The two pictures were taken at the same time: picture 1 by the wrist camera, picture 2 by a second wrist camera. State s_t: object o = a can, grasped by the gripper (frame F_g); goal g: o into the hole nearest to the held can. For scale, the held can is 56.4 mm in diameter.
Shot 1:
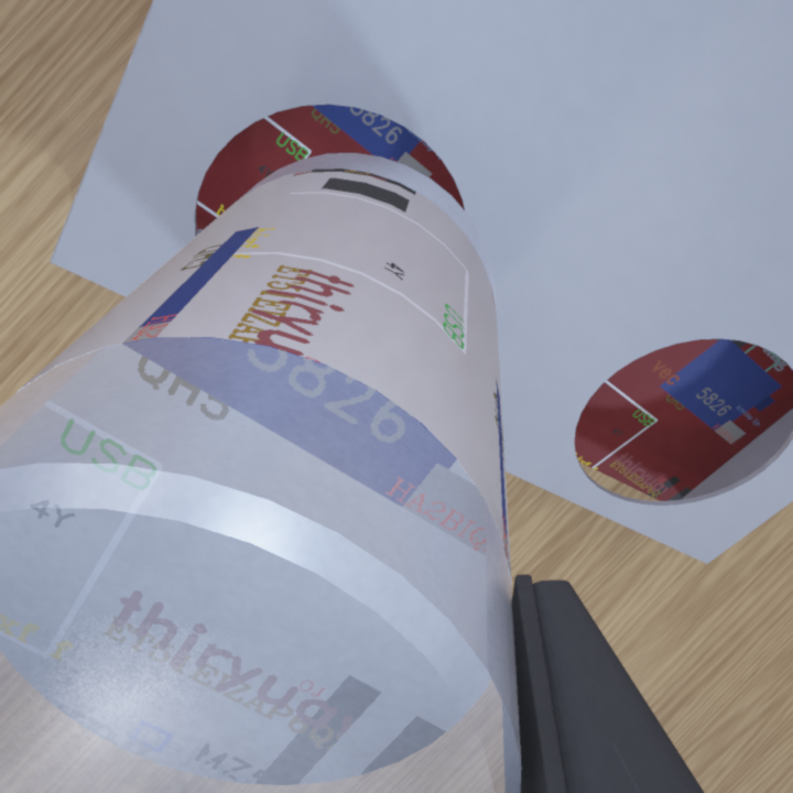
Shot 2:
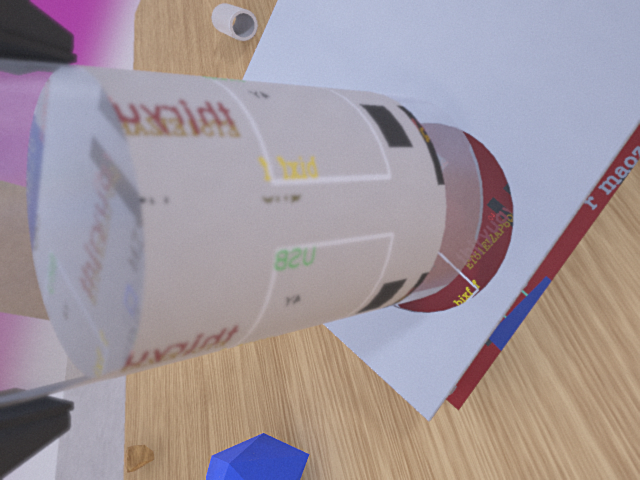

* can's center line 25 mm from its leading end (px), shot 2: [334, 204]
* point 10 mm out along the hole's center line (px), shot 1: [329, 263]
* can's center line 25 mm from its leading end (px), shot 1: [333, 344]

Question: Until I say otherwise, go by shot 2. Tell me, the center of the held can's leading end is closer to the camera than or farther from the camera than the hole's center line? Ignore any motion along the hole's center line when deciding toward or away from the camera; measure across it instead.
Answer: closer

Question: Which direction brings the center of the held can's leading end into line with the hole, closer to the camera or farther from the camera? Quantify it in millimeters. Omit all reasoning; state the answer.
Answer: 2.4 mm farther
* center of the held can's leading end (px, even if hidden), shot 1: [353, 295]
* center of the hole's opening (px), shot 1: [331, 239]
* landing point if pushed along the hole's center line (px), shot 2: [427, 201]

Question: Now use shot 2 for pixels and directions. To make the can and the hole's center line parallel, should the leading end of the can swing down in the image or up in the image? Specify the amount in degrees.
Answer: 7 degrees down

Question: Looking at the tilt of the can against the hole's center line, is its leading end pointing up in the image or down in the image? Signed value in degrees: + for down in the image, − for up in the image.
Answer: -7

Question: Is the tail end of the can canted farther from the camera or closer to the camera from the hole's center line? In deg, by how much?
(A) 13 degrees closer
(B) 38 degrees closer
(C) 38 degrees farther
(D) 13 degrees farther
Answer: D

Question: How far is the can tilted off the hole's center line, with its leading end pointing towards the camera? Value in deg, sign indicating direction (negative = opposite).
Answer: 13
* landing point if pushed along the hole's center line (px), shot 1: [355, 251]
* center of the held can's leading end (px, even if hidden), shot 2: [399, 198]
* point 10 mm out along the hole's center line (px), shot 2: [403, 217]

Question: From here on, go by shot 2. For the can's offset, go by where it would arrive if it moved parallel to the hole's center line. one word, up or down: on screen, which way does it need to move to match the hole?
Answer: down
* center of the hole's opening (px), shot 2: [418, 218]

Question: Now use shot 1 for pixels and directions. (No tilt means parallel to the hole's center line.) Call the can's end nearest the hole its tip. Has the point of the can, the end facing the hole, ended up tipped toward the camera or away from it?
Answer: Away from it

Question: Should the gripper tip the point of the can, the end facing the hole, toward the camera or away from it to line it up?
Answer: Toward the camera
